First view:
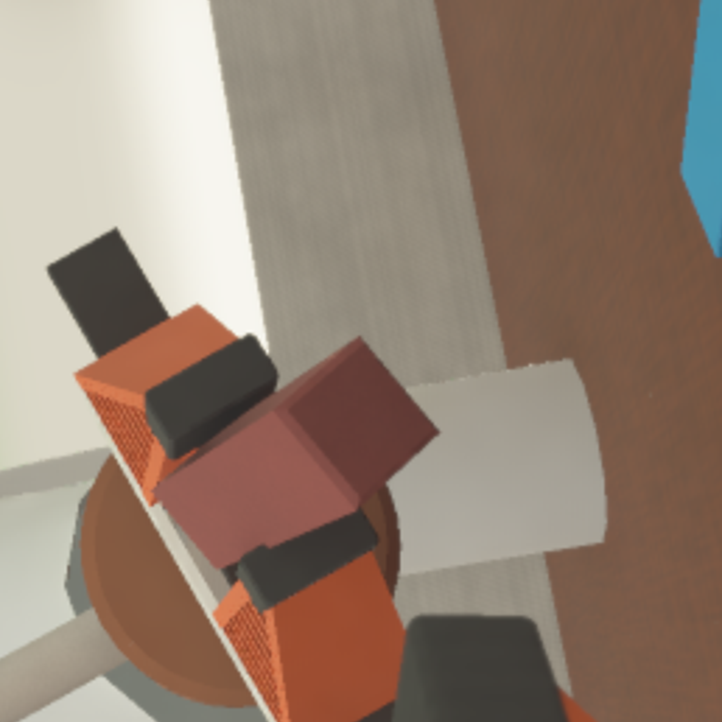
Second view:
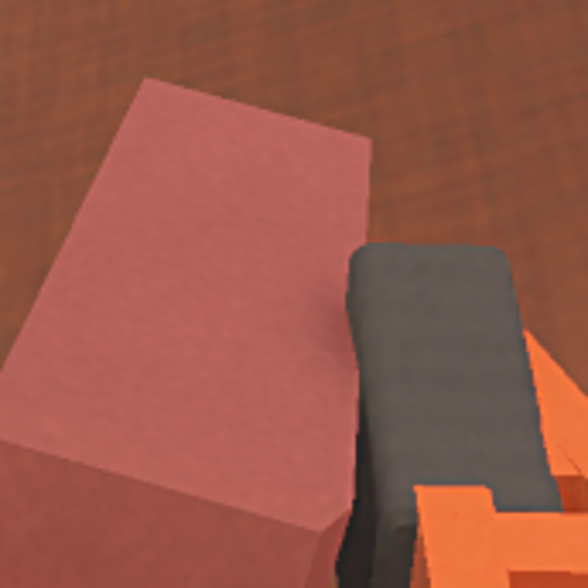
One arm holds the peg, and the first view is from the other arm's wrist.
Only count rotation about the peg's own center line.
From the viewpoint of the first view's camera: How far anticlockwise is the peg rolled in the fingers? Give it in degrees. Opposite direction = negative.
13
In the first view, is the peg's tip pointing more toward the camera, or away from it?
Toward
